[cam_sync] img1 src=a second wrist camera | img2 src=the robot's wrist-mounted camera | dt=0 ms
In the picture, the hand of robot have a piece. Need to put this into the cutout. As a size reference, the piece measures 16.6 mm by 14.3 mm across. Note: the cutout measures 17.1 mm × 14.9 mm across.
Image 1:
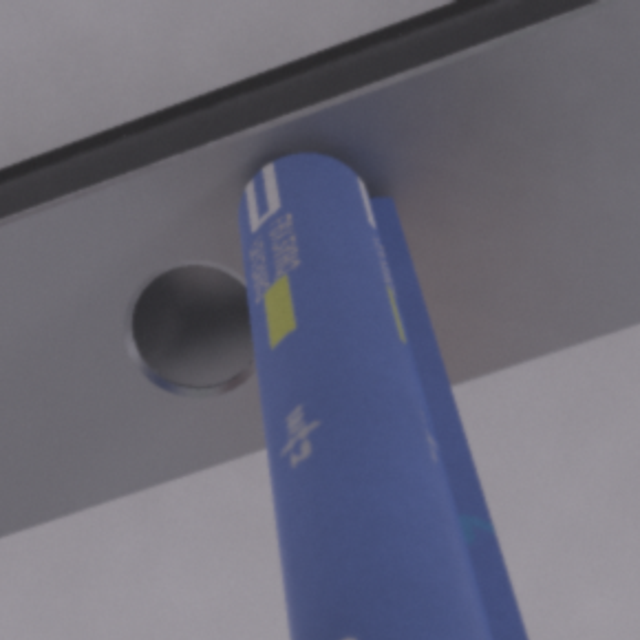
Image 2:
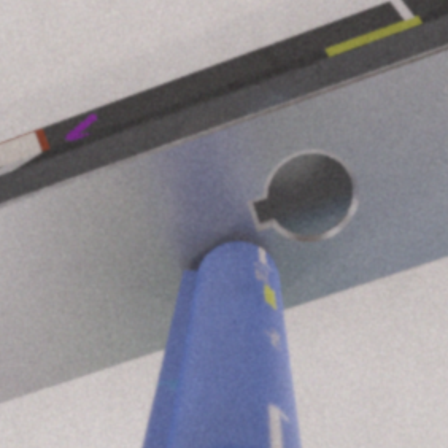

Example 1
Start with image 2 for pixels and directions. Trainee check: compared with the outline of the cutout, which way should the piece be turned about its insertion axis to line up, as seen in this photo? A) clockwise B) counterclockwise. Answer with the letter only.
B
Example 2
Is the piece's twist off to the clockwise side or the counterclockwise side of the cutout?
clockwise
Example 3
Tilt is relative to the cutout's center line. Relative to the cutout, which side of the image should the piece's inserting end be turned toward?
Left
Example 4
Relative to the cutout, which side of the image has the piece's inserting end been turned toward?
Right
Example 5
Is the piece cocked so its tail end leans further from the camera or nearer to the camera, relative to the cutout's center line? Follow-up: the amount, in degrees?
Nearer, 10°
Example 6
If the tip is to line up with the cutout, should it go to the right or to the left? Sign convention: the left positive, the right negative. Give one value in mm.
-16.2
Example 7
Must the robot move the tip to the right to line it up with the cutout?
Yes
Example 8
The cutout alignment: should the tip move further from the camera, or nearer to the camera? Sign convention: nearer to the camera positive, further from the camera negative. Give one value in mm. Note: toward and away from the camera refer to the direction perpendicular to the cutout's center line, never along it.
9.5
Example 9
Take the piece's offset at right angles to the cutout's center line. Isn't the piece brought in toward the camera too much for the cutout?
No
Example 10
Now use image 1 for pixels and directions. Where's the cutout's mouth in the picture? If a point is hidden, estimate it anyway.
(196, 330)
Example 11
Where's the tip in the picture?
(303, 212)
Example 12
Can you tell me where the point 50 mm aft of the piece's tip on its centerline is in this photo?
(353, 457)
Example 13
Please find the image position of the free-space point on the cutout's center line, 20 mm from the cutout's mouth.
(184, 395)
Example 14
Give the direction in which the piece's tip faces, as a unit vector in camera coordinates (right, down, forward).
[-0.09, -0.56, 0.83]
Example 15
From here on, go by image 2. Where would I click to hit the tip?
(237, 280)
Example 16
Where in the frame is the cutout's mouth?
(310, 196)
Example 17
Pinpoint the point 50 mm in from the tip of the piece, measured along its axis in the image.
(235, 366)
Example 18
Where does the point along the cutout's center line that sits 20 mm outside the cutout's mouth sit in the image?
(328, 235)
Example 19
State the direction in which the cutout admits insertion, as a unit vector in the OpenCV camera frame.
[0.00, -0.43, 0.90]
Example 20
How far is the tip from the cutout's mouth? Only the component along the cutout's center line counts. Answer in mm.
2.7 mm
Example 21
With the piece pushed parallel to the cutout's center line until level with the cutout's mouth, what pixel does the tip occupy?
(236, 275)
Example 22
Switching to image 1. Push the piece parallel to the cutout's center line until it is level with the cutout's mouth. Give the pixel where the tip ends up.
(304, 205)
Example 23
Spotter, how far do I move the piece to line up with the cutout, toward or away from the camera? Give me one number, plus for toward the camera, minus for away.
-15.7 mm
